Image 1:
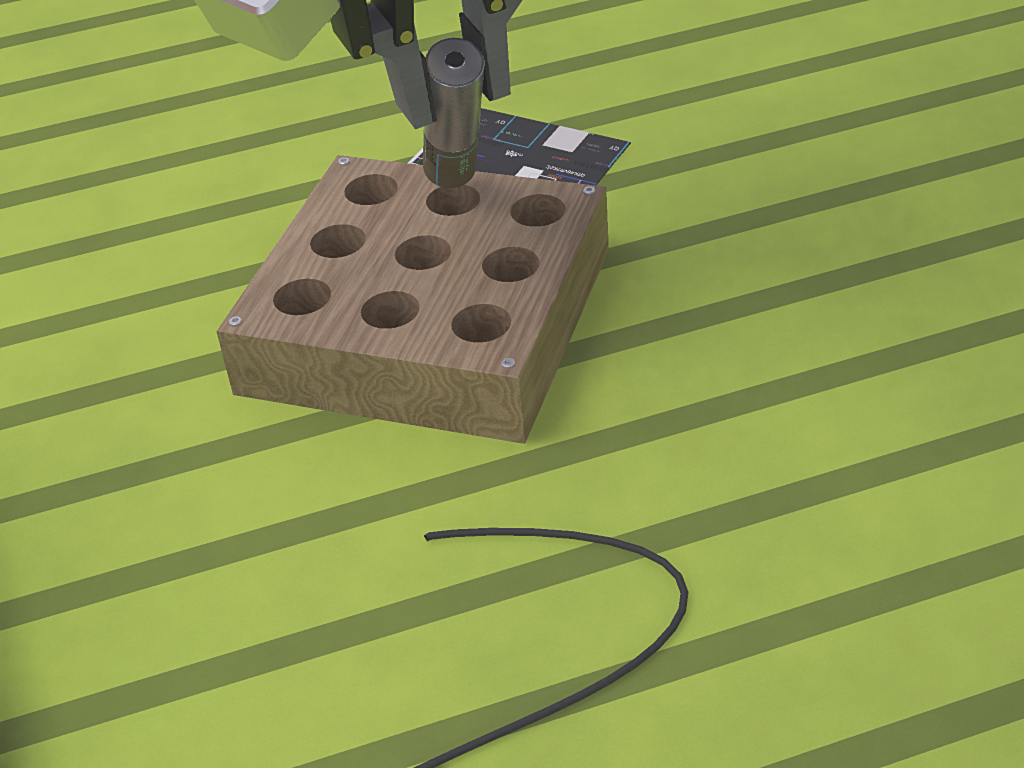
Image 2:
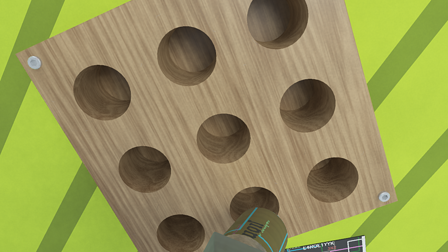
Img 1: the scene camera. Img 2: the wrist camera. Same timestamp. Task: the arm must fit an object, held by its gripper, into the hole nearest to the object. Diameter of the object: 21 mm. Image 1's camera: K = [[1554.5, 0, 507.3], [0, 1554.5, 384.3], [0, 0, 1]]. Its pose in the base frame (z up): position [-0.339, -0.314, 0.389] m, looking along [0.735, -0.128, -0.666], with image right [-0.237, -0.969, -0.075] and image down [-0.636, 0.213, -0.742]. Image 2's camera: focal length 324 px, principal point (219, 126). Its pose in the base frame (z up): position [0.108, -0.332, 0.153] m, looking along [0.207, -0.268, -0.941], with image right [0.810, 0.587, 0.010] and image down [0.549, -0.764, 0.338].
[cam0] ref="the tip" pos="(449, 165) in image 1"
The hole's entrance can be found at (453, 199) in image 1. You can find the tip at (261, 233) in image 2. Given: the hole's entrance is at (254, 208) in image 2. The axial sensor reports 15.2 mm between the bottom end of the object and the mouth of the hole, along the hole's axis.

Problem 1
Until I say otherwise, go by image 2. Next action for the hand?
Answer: Tilt the object's rear end 18.3° to the right and 18.7° away from the viewer, pivoting on its tip. Move the object 1 mm to the left and 1 mm toward the viewer. Then guide it straight in.
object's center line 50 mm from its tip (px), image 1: (453, 93)
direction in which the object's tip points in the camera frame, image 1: [-0.06, 0.39, 0.92]
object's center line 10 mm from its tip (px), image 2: (254, 244)
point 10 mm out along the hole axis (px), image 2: (257, 222)
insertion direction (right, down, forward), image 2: [-0.01, -0.34, 0.94]
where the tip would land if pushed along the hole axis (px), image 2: (256, 210)
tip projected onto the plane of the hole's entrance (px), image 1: (453, 197)
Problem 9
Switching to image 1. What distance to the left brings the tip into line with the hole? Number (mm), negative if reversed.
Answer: 0
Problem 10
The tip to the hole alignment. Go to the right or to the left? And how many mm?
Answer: 0 mm
